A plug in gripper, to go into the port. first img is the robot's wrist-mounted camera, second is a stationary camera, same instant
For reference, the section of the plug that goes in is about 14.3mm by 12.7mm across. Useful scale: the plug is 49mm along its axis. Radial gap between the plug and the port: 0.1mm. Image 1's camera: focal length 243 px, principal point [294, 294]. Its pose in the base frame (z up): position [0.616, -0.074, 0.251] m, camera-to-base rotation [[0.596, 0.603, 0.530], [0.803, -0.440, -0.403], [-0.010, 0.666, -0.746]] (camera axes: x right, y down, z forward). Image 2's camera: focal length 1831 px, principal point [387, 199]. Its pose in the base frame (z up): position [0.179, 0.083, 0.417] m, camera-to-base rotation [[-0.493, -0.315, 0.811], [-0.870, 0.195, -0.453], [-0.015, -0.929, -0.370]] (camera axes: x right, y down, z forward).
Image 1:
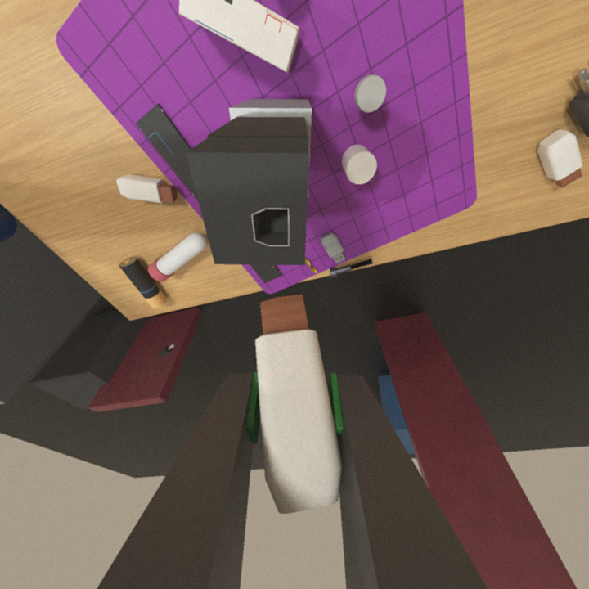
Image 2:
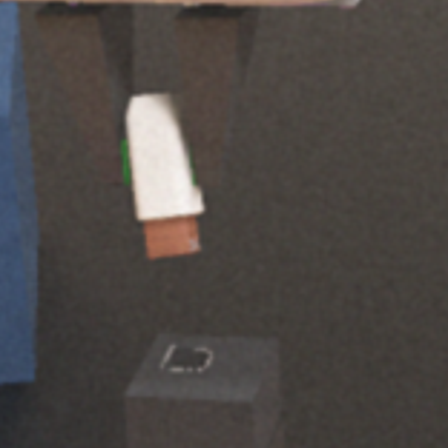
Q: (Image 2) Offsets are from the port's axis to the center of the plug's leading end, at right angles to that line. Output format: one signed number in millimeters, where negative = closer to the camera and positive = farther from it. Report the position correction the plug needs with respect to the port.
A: -13.4
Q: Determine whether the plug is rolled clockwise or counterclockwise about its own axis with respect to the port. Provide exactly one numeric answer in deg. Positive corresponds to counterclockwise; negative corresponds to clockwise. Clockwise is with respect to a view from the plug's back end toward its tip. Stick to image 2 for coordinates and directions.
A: 0
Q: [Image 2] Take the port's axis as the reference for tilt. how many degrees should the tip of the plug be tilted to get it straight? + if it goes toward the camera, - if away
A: -22°
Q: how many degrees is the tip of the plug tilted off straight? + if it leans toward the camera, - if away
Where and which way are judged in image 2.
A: +22°
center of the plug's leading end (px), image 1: [281, 306]
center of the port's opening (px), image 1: [271, 228]
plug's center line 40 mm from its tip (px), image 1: [300, 453]
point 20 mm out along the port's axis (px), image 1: [265, 257]
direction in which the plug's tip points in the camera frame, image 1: [-0.14, -0.87, 0.47]
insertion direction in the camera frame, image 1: [0.01, -0.67, 0.75]
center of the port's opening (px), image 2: [187, 359]
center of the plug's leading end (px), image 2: [175, 254]
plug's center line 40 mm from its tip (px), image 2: [159, 124]
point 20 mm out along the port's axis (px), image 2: [183, 300]
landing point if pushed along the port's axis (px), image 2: [180, 340]
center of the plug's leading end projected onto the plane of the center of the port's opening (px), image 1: [285, 256]
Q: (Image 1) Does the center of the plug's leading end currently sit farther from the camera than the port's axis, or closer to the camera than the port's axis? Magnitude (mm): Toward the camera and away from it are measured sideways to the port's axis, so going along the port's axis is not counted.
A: farther, 11.6 mm
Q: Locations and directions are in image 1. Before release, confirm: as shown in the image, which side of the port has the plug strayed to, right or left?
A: Right
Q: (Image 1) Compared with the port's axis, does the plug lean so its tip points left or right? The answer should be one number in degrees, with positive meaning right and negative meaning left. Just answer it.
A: -11
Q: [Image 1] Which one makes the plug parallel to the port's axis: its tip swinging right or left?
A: right
